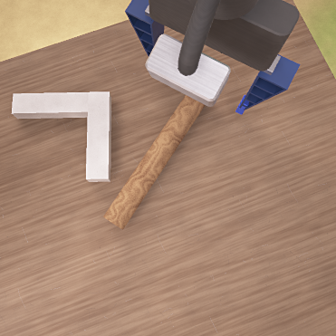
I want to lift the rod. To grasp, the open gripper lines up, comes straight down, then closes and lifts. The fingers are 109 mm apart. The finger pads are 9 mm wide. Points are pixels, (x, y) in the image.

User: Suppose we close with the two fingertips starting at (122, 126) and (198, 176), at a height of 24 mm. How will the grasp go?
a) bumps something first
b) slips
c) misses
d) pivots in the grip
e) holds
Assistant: b
